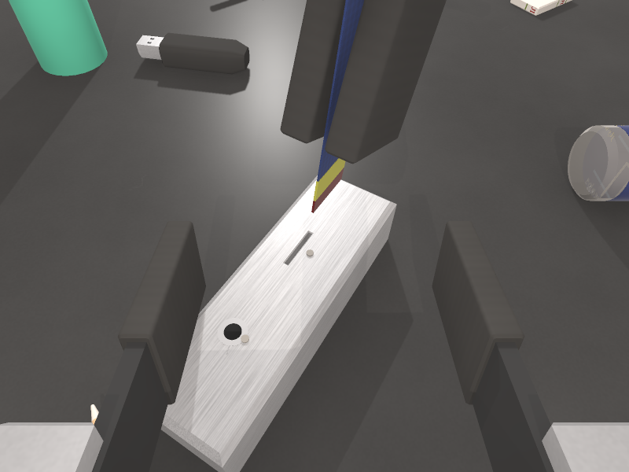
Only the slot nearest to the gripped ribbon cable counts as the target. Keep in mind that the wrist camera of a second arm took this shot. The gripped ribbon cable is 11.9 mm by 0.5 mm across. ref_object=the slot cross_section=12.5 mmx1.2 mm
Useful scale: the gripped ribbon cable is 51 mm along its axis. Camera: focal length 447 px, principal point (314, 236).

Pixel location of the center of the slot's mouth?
(298, 247)
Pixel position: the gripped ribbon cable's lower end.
(326, 195)
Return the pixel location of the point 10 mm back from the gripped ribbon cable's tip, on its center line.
(333, 163)
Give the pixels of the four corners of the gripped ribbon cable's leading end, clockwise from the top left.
(339, 178), (341, 179), (313, 213), (311, 212)
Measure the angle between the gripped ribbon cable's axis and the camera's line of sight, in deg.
40
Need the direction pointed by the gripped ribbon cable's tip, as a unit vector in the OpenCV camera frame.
[-0.10, 0.56, 0.82]
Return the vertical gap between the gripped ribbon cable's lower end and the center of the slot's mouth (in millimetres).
29
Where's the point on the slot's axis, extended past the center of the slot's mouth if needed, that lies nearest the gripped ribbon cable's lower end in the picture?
(298, 173)
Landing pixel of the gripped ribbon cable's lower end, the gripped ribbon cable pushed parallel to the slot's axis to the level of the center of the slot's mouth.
(321, 267)
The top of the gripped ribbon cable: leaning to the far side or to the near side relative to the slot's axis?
near side
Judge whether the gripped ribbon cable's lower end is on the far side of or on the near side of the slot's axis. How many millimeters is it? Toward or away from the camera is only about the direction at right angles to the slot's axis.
6 mm to the near side
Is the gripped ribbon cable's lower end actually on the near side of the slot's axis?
yes
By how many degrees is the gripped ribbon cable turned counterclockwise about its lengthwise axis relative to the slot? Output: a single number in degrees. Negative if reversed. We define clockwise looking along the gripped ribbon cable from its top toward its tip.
-1
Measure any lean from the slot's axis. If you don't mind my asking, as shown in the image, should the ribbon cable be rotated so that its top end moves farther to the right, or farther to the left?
Its top end should move 5° farther to the left.
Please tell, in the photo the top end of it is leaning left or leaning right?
right
